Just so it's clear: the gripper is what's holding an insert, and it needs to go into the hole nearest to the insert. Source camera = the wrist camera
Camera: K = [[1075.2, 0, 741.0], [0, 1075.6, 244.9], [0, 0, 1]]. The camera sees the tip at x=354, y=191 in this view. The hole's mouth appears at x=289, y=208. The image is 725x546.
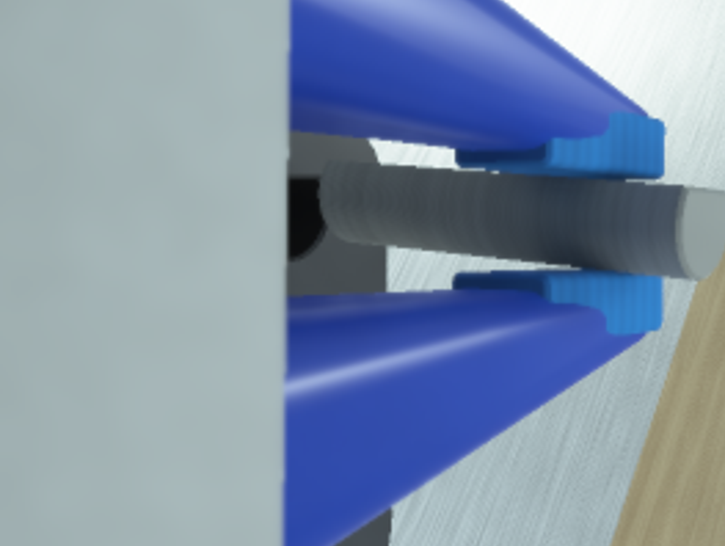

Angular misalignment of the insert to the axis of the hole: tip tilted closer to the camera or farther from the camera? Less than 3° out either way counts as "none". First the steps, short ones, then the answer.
If it were straight, the insert would be seen about 46° from end-on
It's seen about 47° from end-on
Its tail end leans 47 - 46 = 1° farther from the camera, so its tip points closer to the camera
So: none
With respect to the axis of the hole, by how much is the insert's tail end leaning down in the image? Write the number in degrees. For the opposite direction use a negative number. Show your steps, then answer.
Tip at x=354, y=191
50 mm back along its center line: x=687, y=220
If it were straight, that would be at x=687, y=197
The difference has a component of 23.0 px down in the image
At about 8.68 px/mm, that's 23.0 / 8.68 = 2.6 mm
Its tail end leans asin(2.6 / 50) = 3° that way, so its tip points up in the image
So: +3
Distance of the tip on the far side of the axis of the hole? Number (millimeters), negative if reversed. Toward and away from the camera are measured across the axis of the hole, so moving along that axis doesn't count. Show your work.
Tip at x=354, y=191, hole at x=289, y=208
Gap along the axis ≈ 12.0 mm
Pushed straight in, it lands at x=288, y=190
Its miss has a component of 1.5 px closer to the camera
Scale that way ≈ 5.7 px/mm
Offset = 1.5 / 5.7 = 0.3 mm
So: -0.3
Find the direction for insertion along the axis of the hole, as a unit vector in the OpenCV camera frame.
[-0.91, -0.03, 0.41]
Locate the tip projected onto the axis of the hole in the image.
x=355, y=210
